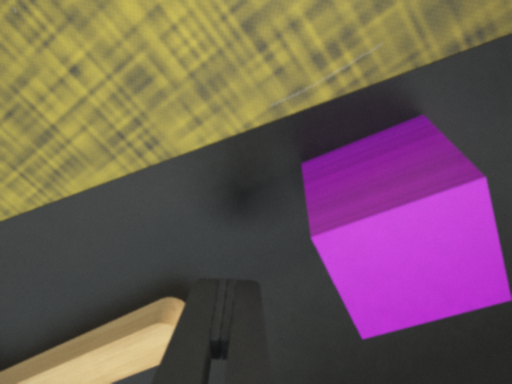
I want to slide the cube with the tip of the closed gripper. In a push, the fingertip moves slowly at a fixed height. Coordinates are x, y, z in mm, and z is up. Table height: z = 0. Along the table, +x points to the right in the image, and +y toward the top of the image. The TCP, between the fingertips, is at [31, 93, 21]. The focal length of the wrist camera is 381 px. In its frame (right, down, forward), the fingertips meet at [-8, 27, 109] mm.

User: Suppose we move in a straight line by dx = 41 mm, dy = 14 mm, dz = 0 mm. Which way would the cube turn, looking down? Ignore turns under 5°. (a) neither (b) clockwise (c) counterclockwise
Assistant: c
